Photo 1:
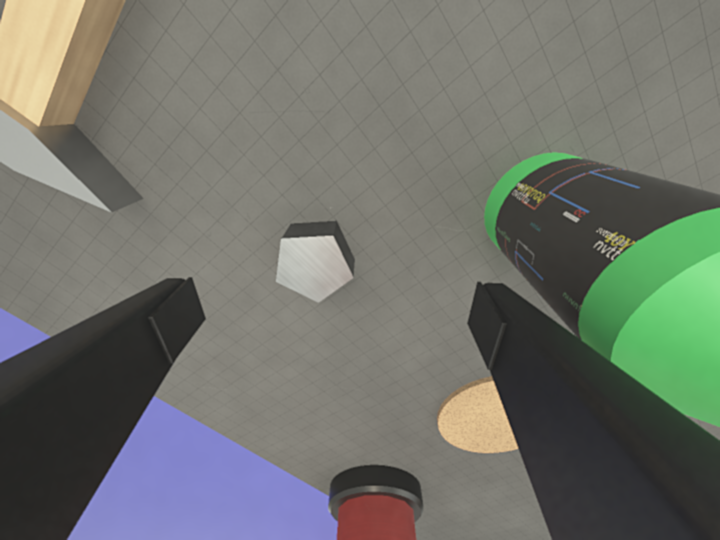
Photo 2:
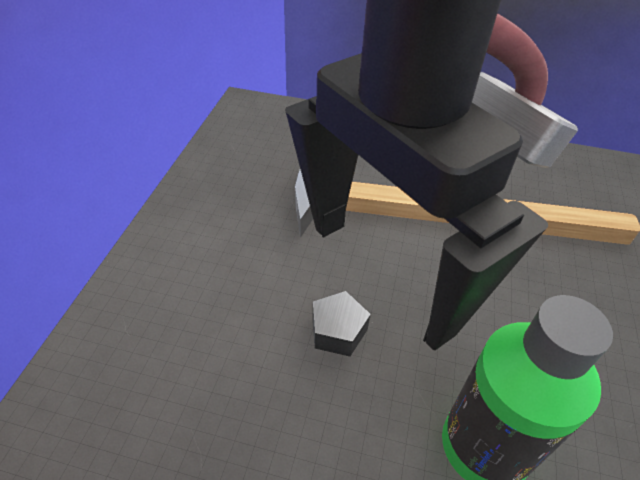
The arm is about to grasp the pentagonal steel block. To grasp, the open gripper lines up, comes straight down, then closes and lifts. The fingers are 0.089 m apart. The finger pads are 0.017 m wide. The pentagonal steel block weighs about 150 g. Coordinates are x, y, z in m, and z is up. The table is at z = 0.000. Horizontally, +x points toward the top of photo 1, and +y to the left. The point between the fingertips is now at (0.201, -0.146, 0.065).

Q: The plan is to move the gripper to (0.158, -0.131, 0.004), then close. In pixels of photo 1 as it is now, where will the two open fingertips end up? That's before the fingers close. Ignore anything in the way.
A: (247, 297) and (399, 299)

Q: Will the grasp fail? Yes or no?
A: Yes
